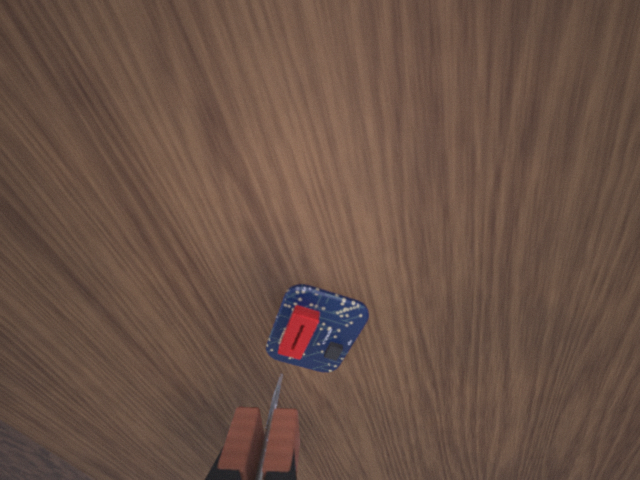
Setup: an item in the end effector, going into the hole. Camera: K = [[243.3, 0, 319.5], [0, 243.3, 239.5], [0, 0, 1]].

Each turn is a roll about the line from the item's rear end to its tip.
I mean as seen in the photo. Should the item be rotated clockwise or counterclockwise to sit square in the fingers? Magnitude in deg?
Counterclockwise, 17 degrees
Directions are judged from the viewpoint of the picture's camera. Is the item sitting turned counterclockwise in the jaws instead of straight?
No
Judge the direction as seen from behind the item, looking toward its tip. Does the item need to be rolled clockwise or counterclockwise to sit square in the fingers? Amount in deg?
Counterclockwise, 17 degrees
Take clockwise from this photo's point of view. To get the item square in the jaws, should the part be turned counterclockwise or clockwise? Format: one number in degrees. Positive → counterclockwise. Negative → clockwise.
17
